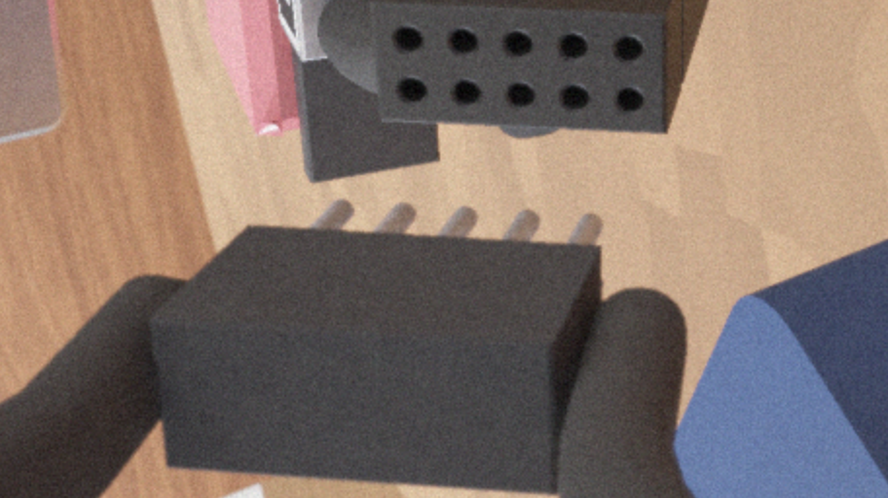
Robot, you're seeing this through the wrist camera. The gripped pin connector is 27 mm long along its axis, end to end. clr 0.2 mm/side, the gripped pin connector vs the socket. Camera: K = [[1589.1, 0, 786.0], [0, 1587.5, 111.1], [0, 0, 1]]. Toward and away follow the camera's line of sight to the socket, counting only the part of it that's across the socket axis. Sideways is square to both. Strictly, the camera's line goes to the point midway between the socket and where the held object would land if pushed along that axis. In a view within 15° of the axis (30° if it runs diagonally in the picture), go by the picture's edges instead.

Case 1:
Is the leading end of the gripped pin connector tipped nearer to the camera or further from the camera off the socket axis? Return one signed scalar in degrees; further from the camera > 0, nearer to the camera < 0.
4

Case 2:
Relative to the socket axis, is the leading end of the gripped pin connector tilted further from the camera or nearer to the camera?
further

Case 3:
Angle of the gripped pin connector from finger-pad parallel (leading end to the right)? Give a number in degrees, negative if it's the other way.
5

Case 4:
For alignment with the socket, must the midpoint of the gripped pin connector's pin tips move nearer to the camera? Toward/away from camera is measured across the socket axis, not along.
yes

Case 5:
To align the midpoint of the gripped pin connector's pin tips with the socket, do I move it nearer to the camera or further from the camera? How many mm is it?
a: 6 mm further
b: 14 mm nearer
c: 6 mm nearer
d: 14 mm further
c

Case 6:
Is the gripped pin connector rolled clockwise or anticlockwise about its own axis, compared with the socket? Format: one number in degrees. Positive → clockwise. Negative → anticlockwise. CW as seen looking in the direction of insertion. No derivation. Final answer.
0

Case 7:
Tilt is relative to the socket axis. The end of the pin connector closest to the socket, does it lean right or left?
It leans right.

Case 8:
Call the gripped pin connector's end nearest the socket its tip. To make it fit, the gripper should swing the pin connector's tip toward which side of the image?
Left
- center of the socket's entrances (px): (519, 70)
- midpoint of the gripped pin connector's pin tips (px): (467, 246)
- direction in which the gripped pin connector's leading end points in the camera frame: [0.09, -0.31, 0.95]
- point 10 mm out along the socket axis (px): (494, 114)
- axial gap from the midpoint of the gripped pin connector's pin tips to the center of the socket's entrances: 22 mm
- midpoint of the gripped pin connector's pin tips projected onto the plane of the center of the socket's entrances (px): (524, 133)
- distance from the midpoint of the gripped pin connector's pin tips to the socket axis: 6 mm
